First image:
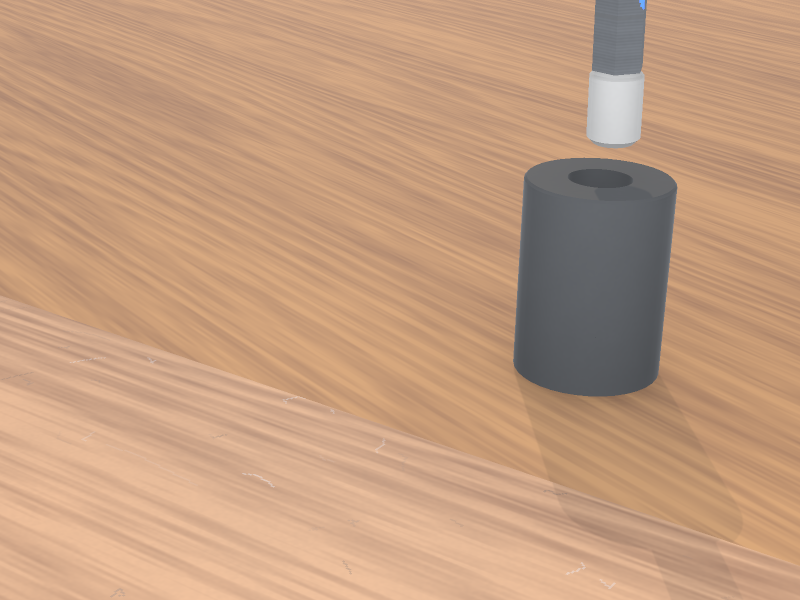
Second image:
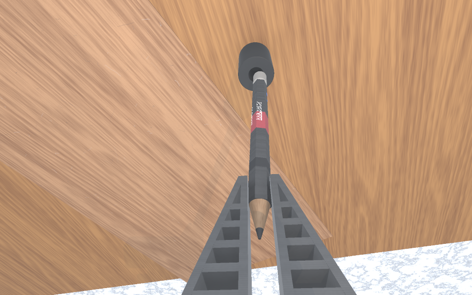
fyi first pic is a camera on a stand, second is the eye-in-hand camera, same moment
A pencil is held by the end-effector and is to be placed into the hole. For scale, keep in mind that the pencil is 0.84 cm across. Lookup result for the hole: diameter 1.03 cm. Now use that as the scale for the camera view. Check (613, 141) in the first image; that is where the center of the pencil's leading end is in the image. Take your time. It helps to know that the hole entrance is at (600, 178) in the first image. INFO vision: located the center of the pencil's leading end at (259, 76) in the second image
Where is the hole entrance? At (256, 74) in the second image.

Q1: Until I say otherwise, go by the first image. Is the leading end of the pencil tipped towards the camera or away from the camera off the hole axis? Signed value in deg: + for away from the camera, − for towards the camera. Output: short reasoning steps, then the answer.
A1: If it were straight, the pencil would be seen about 75° from end-on
It's seen about 72° from end-on
Its back end leans 75 - 72 = 3° towards the camera, so its leading end points away from the camera
Answer: +3
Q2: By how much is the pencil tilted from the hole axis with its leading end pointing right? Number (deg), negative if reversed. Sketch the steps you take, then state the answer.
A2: Leading end at (613, 141)
10 mm back along its center line: (616, 79)
If it were straight, that would be at (618, 79)
The difference has a component of 1.5 px left
At about 6.55 px/mm, that's 1.5 / 6.55 = 0.2 mm
Its back end leans asin(0.2 / 10) = 1° that way, so its leading end points right
Answer: +1
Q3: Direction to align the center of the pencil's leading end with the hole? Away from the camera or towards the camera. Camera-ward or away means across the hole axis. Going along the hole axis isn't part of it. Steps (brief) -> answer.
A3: The first image: leading end at (613, 141), hole at (600, 178)
The second image: leading end at (259, 76), hole at (256, 74)
Let g be the gap along the axis, d the offset away from the first image's camera, and s the offset to the right in the first image
s ≈ 1.5 mm
In the first image it looks 5.8 mm out along the axis: 0.96 g + 0.29 d = 5.8
In the second image it looks 1.6 mm out along the axis: 0.37 g - 0.74 d + 0.56 s = 1.6
Solving: g = 5.5 mm, d = 1.7 mm
Answer: towards
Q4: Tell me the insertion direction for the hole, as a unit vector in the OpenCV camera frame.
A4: [-0.02, 0.93, 0.37]
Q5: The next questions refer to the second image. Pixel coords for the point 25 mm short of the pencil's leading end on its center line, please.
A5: (259, 95)
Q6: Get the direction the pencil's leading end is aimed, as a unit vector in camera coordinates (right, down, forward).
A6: [0.07, -0.62, 0.78]
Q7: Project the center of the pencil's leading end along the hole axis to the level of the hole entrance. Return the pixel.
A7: (259, 73)
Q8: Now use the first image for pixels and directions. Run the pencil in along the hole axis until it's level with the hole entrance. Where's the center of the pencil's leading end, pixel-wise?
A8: (610, 175)
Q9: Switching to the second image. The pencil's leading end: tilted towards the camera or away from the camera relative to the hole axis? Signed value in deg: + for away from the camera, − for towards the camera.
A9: -1
